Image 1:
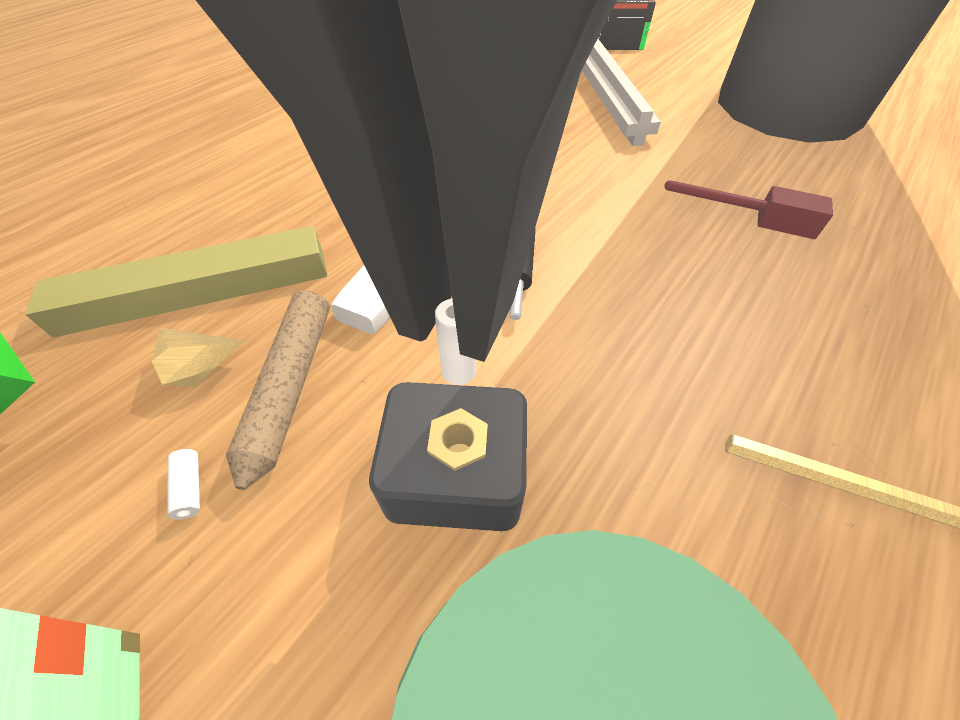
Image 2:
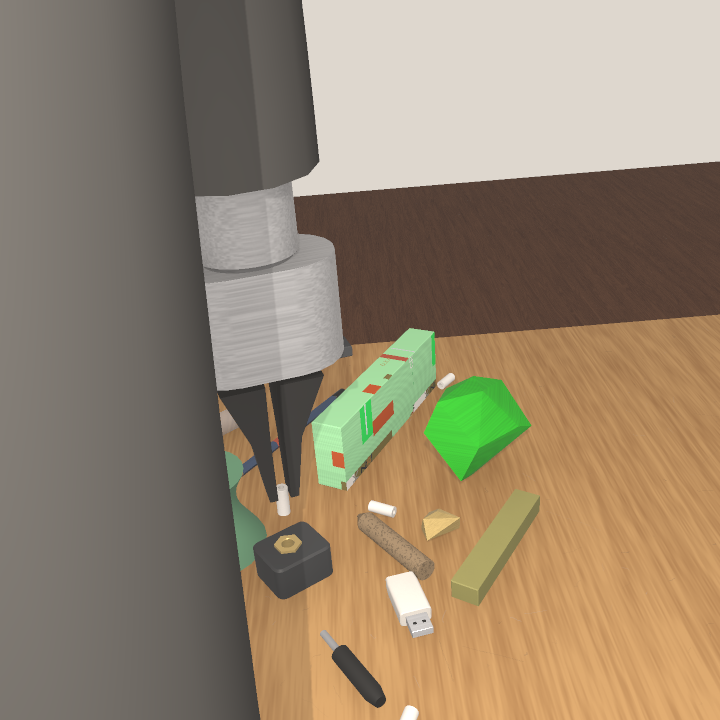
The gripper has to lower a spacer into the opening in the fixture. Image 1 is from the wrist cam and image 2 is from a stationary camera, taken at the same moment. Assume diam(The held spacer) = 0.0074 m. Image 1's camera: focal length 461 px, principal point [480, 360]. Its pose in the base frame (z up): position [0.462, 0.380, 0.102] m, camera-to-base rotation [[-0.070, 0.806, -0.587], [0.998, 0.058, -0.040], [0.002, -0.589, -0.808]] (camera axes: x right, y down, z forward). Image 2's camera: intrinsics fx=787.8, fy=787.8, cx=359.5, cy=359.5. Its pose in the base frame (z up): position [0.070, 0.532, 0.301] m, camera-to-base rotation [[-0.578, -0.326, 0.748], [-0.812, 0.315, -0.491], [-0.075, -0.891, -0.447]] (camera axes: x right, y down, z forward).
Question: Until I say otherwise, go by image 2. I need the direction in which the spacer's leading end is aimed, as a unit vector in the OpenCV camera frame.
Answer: [0.05, 0.88, 0.47]
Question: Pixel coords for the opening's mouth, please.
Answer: [287, 543]
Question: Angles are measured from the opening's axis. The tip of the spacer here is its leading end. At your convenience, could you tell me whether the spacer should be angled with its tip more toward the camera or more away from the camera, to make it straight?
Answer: Toward
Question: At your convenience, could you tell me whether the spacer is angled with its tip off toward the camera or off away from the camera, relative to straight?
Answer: Away
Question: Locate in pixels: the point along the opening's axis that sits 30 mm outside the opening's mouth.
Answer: [281, 502]
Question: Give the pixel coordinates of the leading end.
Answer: [284, 512]
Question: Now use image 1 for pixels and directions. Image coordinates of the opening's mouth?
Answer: [457, 436]
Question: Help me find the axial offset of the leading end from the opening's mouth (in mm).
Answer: 25.0 mm
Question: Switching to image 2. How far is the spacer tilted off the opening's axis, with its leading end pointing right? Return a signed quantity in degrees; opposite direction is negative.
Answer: -1
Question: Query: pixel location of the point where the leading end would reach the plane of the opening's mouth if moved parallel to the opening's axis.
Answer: [289, 546]
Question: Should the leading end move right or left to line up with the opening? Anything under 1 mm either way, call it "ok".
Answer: ok
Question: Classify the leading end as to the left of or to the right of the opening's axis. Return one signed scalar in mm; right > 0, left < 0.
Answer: 0.5
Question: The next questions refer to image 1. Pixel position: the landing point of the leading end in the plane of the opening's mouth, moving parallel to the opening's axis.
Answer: [462, 426]
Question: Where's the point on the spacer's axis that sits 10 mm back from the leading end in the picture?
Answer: [456, 339]
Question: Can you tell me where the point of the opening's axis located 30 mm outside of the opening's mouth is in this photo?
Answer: [452, 368]
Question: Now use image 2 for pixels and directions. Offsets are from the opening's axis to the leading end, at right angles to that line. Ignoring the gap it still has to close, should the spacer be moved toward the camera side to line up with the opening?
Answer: No
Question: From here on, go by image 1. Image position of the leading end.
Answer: [458, 370]
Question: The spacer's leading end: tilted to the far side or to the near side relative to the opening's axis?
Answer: near side
